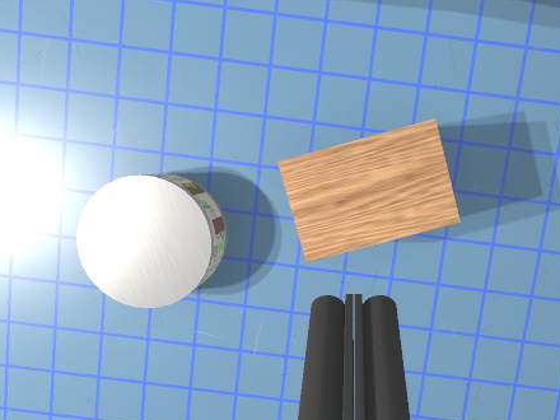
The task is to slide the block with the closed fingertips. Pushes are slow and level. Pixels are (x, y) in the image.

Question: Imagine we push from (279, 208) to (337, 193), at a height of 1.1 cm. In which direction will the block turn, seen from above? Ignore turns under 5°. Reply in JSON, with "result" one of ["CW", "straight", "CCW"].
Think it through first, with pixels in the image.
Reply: In the image, it goes mostly right.
The center of mass is at (367, 188).
The push's line passes through the center of mass.
Pushing right, through the center of mass, slides it with almost no turn.
Answer: {"result": "straight"}
